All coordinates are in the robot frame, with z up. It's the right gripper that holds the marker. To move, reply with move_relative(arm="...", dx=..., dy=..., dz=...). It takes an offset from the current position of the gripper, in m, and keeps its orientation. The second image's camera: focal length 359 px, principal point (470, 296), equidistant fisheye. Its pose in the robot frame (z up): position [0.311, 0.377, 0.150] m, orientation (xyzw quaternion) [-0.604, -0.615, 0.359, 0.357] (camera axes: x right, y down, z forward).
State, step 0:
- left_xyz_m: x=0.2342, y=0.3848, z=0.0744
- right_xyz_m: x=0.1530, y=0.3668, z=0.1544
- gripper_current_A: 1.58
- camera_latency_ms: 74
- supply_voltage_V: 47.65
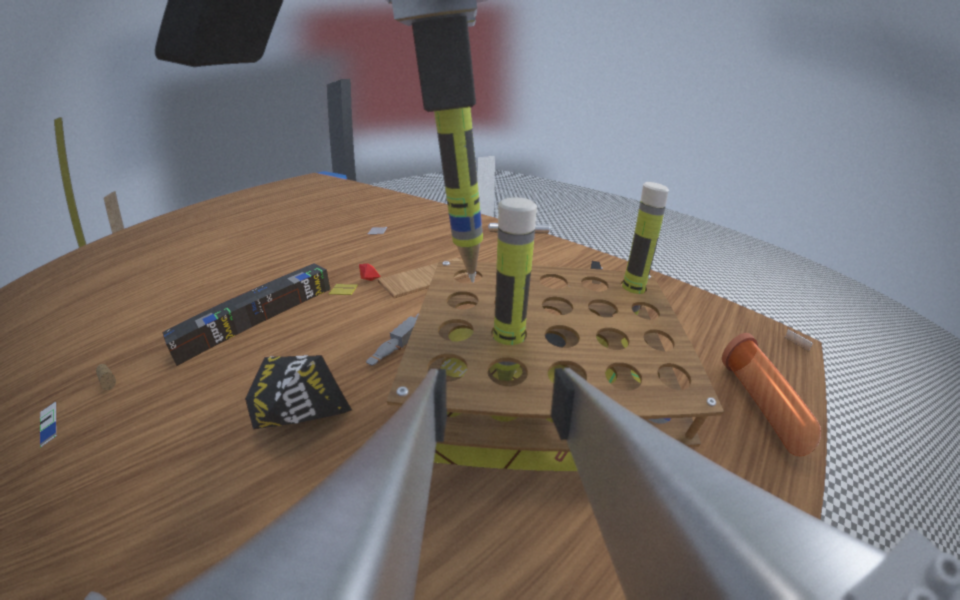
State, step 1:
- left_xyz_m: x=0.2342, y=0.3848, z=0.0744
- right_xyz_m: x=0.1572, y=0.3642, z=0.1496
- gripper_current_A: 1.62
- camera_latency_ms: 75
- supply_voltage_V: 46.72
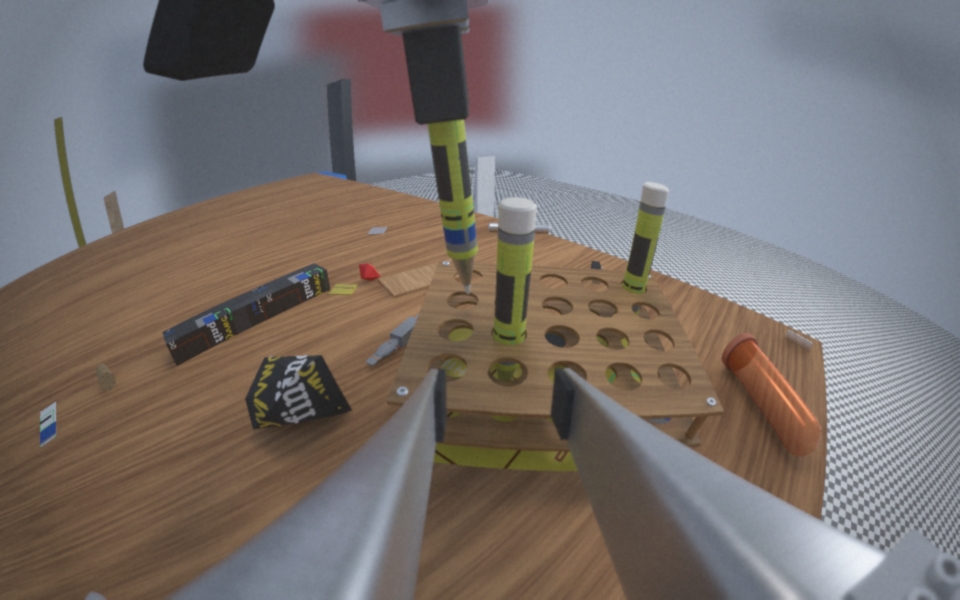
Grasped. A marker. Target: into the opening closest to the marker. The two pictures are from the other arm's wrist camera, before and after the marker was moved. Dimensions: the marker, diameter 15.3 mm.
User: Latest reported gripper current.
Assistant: 1.62 A
